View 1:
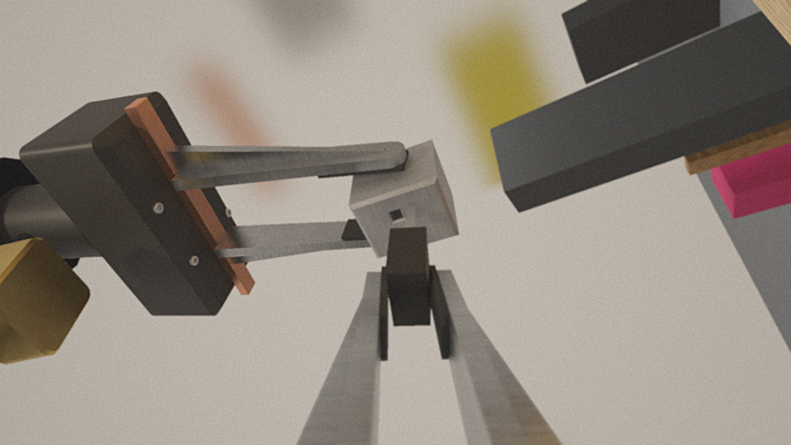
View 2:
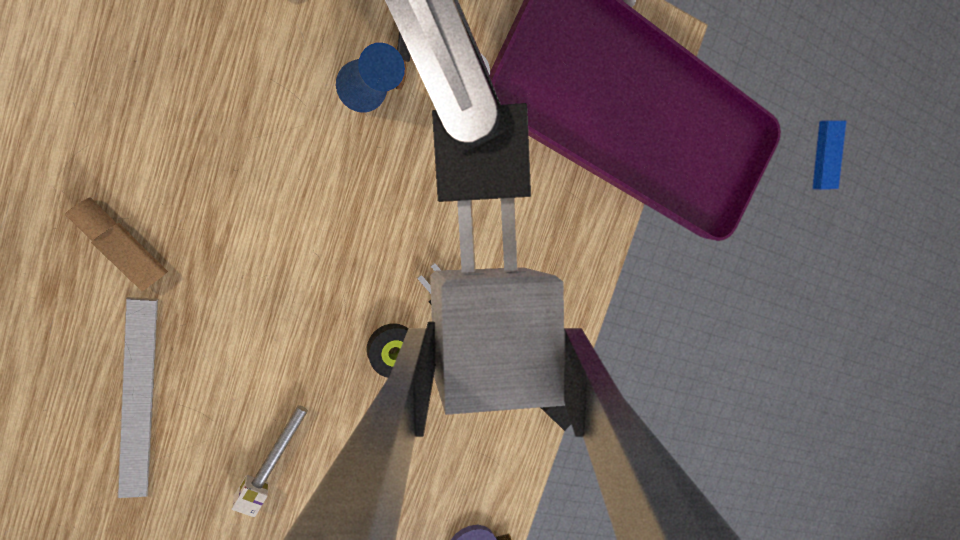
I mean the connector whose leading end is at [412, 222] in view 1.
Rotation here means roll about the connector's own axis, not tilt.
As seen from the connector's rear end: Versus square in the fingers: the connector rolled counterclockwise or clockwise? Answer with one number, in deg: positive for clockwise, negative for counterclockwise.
-5
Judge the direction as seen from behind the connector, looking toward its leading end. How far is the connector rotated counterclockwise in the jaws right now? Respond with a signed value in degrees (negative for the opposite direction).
+5
